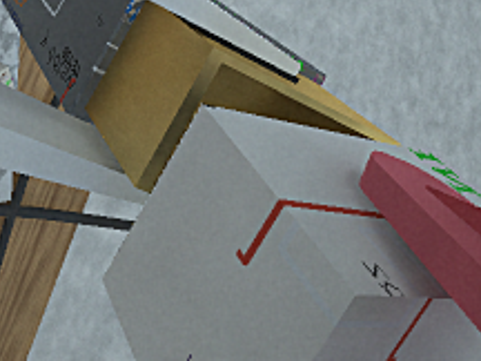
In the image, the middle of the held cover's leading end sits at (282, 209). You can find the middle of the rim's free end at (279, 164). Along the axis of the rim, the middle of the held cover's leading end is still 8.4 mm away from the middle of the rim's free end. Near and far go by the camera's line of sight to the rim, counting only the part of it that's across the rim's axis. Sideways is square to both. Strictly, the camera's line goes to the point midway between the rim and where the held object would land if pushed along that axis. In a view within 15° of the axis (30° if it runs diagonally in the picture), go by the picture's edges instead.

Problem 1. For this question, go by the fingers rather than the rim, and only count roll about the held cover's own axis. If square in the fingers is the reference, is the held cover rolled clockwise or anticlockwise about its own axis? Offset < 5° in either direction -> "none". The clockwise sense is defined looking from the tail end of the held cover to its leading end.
none

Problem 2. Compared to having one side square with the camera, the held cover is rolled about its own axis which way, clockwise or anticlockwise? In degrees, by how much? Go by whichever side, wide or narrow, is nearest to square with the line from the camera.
Anticlockwise, 29°

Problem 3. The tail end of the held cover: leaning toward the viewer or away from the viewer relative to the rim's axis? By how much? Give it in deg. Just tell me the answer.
Away, 8°

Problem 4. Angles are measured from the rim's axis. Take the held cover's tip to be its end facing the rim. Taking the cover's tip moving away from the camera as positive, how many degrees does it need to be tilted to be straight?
8°

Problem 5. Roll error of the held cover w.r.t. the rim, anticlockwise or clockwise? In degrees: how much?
Anticlockwise, 8°

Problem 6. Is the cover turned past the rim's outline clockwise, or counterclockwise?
counterclockwise

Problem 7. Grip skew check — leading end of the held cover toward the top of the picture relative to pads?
Yes

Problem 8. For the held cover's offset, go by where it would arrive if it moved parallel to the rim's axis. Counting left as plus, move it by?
-5.3 mm

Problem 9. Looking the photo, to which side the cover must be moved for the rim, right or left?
Right
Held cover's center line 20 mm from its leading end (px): (385, 338)
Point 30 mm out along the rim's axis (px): (434, 316)
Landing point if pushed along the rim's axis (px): (249, 174)
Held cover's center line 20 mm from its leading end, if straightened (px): (386, 321)
